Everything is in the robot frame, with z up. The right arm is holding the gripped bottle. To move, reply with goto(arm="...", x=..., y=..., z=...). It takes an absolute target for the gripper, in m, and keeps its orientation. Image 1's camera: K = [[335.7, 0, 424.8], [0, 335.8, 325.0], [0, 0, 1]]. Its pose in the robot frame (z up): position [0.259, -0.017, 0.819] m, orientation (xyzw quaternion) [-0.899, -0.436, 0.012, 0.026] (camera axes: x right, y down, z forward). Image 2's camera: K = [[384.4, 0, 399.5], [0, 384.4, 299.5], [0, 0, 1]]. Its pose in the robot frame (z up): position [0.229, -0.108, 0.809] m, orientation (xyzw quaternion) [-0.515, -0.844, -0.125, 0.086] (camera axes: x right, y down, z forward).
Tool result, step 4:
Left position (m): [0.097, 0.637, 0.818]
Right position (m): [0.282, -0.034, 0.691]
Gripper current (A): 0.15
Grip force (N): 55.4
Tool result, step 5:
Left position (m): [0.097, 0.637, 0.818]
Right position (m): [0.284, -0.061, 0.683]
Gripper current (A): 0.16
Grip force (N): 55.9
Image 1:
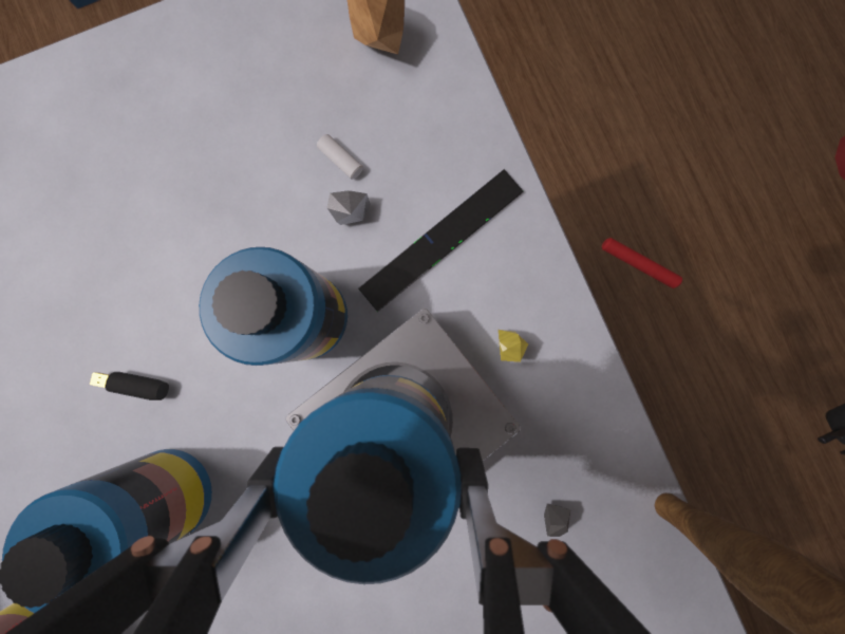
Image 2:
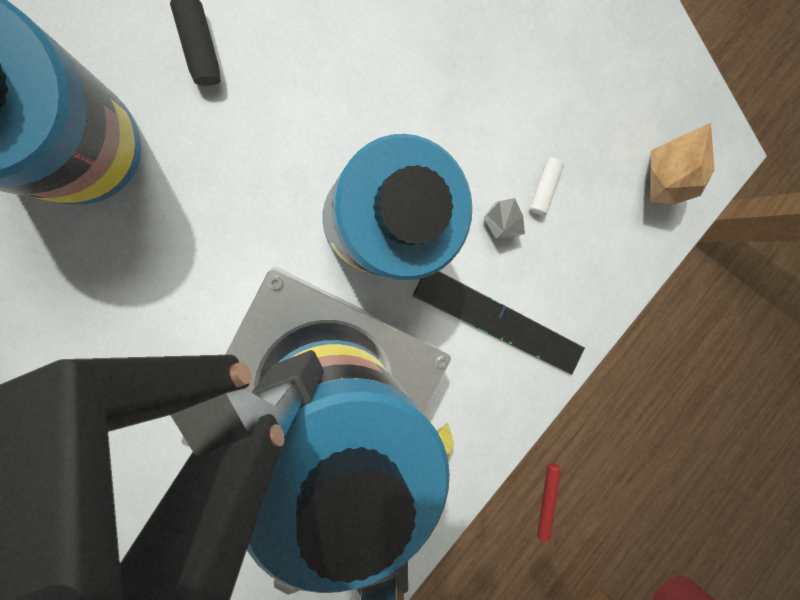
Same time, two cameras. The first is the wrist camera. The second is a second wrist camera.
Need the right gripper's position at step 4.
[0.282, -0.034, 0.691]

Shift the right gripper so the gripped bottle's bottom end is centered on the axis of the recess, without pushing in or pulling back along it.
goto(arm="right", x=0.283, y=-0.060, z=0.683)
